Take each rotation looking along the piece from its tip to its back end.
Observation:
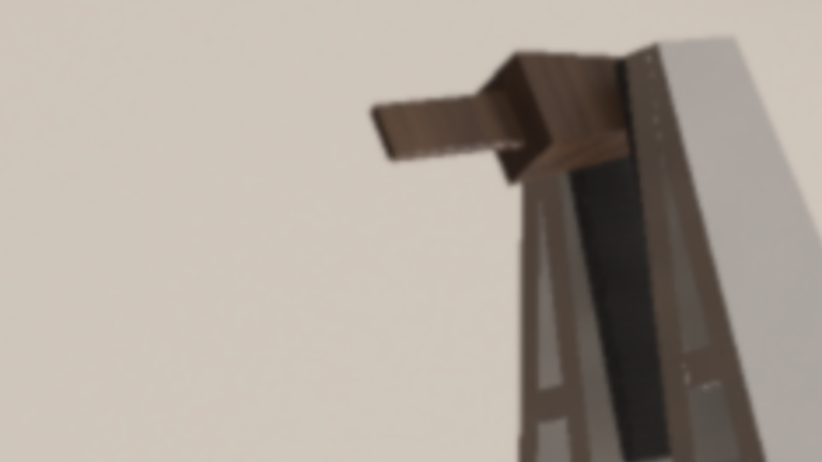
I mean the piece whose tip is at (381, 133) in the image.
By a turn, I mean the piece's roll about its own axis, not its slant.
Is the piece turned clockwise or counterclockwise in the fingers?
counterclockwise
